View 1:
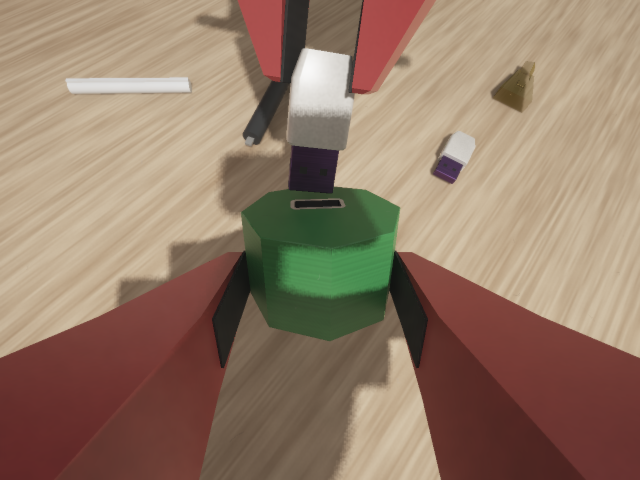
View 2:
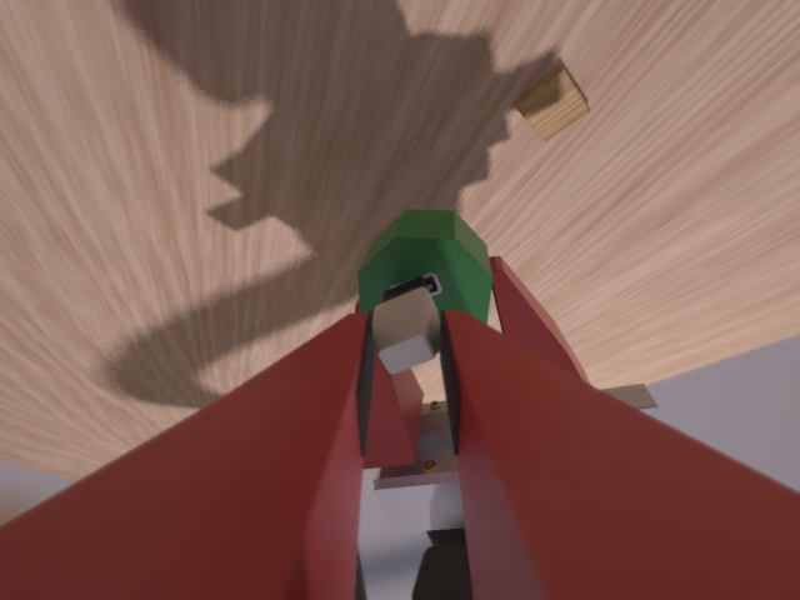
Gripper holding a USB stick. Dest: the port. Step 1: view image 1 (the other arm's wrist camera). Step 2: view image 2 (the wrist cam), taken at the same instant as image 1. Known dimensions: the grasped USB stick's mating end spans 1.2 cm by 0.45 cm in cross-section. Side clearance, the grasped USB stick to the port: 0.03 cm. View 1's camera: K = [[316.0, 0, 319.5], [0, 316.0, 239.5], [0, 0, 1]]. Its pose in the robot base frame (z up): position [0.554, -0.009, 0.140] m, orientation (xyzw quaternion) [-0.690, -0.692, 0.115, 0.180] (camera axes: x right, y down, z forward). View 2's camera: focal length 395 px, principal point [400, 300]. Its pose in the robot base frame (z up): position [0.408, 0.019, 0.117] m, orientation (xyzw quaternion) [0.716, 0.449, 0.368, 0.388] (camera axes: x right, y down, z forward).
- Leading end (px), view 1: [310, 189]
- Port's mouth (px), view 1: [317, 203]
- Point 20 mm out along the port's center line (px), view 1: [317, 126]
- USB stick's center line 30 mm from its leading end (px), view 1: [325, 65]
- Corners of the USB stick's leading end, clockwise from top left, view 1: [287, 185], [330, 188], [332, 194], [288, 190]
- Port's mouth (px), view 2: [415, 289]
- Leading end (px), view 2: [405, 289]
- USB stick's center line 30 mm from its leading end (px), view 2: [407, 348]
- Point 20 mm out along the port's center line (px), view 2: [409, 327]
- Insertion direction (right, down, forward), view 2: [0.12, -0.49, 0.86]
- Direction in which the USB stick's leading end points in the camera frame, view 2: [0.00, -0.44, 0.90]
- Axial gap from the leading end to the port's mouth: 3.3 mm
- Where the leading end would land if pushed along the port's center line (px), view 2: [406, 284]
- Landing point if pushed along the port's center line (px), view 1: [310, 200]
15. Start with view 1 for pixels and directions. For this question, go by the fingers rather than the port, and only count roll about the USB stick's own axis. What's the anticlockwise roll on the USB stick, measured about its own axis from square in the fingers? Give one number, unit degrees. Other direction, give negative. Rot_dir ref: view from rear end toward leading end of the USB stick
23
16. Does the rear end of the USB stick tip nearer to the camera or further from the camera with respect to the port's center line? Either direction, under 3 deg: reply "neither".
neither
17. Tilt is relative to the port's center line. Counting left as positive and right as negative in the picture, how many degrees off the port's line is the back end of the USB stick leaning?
-7°
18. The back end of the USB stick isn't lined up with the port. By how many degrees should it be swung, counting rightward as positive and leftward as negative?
-7°
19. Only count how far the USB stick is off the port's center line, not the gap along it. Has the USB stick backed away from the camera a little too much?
Yes
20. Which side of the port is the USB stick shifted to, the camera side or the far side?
The far side, 2.3 mm.
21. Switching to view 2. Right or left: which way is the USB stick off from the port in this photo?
It's off to the left.
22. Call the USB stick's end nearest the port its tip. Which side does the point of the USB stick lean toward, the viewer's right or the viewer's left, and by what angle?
The viewer's left, 6°
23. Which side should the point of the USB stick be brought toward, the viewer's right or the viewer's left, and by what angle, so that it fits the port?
The viewer's right, 6°
